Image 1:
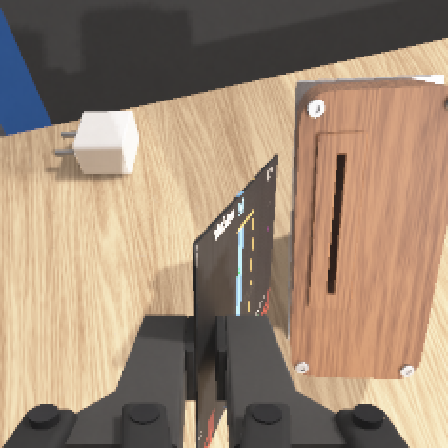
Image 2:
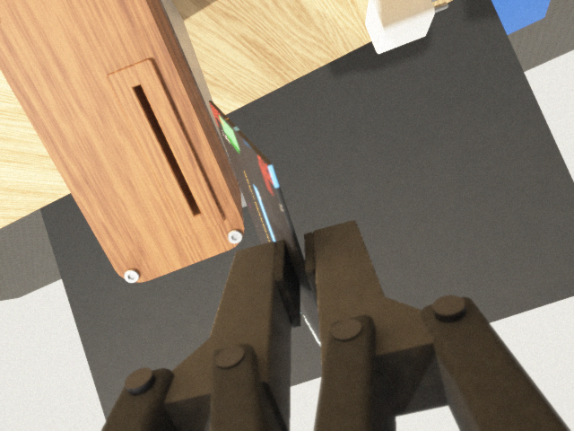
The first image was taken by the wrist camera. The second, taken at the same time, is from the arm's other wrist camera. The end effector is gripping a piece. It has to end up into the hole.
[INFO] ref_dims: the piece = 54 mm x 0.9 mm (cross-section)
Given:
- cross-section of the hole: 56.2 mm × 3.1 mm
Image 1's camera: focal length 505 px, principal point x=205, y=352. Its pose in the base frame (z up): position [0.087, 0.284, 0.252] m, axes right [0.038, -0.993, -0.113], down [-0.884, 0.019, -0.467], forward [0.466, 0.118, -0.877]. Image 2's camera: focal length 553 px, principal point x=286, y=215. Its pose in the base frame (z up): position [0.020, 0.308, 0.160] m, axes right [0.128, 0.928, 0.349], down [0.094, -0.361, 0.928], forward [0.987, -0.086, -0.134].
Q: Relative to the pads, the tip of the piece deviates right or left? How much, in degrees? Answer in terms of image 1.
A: 17 degrees right

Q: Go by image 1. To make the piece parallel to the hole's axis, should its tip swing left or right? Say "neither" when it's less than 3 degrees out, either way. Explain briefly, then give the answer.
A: Tip at x=271, y=236
50 mm back along its center line: x=237, y=297
If it were straight, that would be at x=267, y=298
The difference has a component of 29.3 px left
At about 3.82 px/mm, that's 29.3 / 3.82 = 7.7 mm
Its rear end leans asin(7.7 / 50) = 9° that way, so its tip points right
So: Left

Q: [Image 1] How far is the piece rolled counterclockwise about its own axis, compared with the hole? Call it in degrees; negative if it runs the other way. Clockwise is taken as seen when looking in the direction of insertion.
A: -3

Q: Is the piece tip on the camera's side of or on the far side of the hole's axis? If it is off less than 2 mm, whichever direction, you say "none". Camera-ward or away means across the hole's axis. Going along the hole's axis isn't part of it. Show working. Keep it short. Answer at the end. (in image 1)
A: Image 1: tip at x=271, y=236, hole at x=335, y=229
Image 2: tip at x=237, y=175, hole at x=168, y=153
Let g be the gap along the axis, d the offset away from image 1's camera, and s the offset to the right in image 1
s ≈ -23.2 mm
In image 1 it looks -4.2 mm out along the axis: 0.31 g + 0.94 d + 0.17 s = -4.2
In image 2 it looks 0.6 mm out along the axis: 0.3 g - 0.64 d + 0.71 s = 0.6
Solving: g = 33.1 mm, d = -11.2 mm
So: Camera's side

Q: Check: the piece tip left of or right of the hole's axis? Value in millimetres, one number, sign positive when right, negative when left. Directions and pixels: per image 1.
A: -23.2

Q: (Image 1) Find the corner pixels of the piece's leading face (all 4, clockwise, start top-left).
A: x=275, y=158, x=278, y=158, x=268, y=304, x=266, y=304

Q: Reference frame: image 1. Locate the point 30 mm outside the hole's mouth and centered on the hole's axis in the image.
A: x=342, y=255

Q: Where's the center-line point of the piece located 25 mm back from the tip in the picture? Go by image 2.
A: x=251, y=197

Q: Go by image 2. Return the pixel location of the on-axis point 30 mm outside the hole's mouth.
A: x=161, y=179

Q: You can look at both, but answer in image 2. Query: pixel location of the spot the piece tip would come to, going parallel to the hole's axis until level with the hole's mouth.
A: x=234, y=148

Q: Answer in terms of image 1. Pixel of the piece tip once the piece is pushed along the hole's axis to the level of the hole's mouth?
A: x=273, y=210
